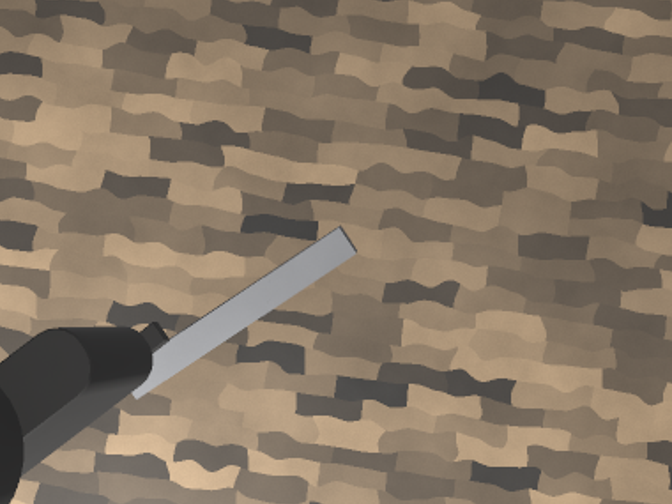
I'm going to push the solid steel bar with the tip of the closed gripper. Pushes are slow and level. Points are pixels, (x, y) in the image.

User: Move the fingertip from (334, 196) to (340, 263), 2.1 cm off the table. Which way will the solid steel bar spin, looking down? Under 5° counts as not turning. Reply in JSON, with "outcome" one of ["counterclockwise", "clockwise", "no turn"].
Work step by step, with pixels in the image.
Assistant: In the image, it goes mostly down.
The center of mass is at (241, 309).
The push's line passes right of the center of mass.
Pushing down, right of the center of mass, turns it clockwise.
Answer: {"outcome": "clockwise"}
